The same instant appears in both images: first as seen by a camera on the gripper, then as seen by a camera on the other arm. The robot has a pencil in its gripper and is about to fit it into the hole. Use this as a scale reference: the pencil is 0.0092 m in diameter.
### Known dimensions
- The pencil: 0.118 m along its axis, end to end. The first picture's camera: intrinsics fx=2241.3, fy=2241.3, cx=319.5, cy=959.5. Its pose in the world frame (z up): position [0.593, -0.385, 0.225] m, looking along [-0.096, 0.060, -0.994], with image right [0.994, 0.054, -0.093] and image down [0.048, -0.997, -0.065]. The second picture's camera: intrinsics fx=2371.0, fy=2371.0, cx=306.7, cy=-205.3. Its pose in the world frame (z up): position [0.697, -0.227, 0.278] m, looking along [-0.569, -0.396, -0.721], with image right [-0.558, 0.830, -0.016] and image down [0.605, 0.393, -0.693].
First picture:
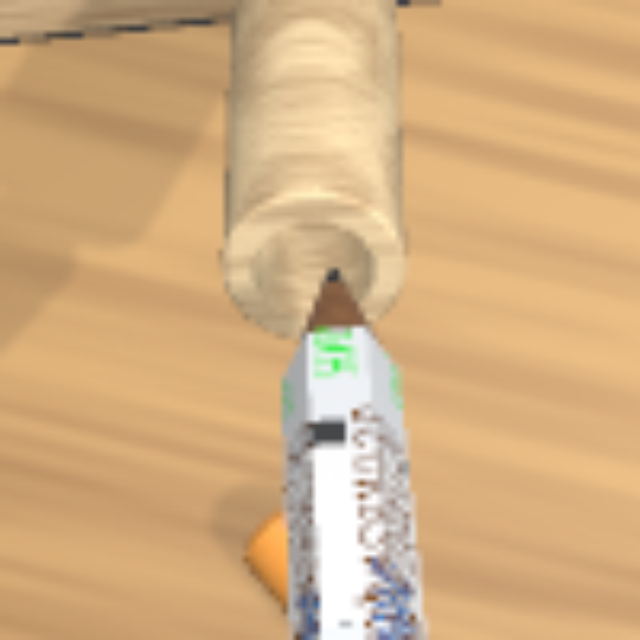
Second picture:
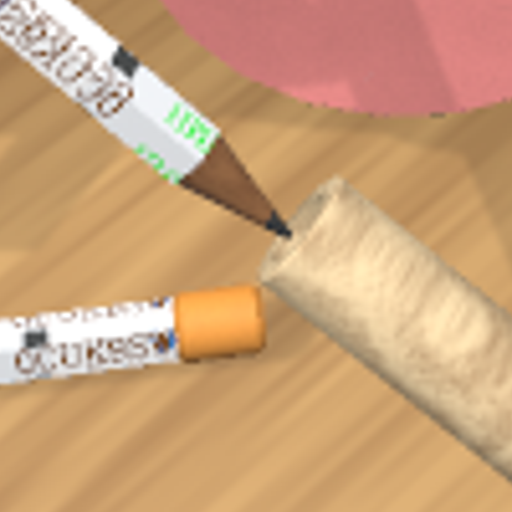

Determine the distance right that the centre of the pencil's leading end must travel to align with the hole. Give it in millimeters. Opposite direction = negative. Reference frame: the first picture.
-1.6

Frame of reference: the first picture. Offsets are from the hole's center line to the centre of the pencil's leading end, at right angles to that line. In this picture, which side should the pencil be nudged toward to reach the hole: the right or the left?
It should be nudged toward the left.

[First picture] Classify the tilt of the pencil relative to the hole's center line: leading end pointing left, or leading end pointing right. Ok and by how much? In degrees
left, 2 degrees

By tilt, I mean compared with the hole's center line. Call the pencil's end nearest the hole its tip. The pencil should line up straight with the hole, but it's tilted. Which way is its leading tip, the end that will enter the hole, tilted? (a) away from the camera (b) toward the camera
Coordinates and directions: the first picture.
a
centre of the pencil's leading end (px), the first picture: (333, 272)
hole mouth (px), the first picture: (313, 271)
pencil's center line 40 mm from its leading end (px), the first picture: (352, 565)
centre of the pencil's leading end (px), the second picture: (289, 236)
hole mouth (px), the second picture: (297, 227)
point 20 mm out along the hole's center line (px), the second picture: (165, 120)
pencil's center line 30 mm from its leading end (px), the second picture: (99, 73)
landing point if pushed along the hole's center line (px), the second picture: (291, 238)
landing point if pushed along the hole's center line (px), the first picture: (333, 270)
